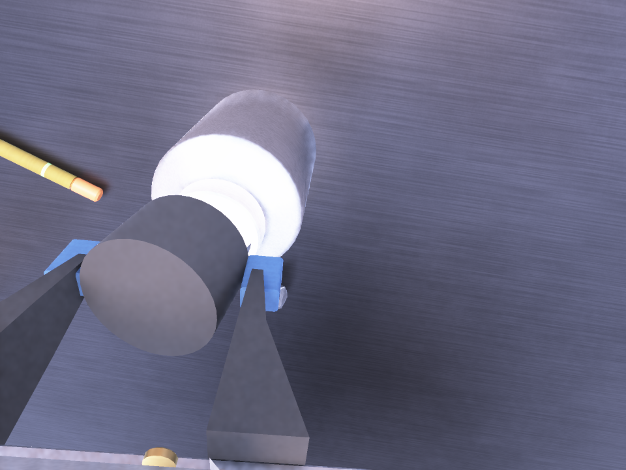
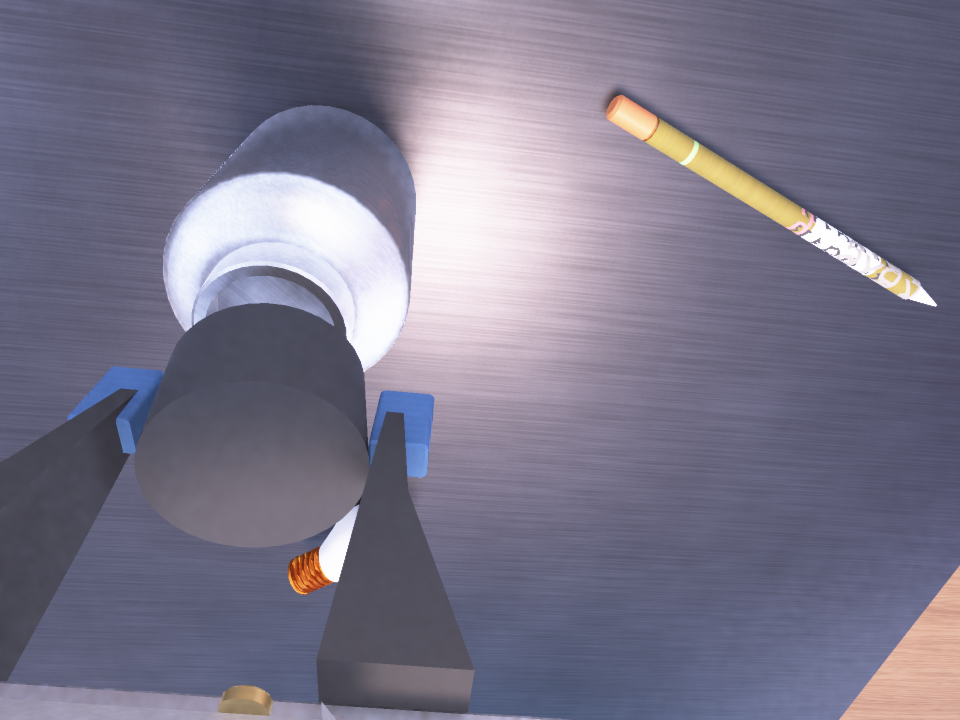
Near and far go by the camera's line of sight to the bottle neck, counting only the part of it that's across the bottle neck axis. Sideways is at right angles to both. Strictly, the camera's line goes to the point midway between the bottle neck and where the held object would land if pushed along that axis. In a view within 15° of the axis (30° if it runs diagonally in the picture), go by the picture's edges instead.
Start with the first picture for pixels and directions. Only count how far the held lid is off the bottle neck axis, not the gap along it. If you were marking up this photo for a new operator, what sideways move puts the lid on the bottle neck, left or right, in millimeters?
Right, 3.6 mm
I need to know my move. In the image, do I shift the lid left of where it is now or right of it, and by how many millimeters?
Right of it, 3.6 mm
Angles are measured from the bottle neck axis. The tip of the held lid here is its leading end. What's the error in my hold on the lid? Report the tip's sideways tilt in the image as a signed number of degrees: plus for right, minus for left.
6°
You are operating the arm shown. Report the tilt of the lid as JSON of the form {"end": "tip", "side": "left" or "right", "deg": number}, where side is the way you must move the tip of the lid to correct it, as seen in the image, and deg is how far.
{"end": "tip", "side": "left", "deg": 6}
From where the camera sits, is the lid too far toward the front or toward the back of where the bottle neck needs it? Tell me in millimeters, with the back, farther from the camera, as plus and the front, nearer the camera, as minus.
-2.1 mm
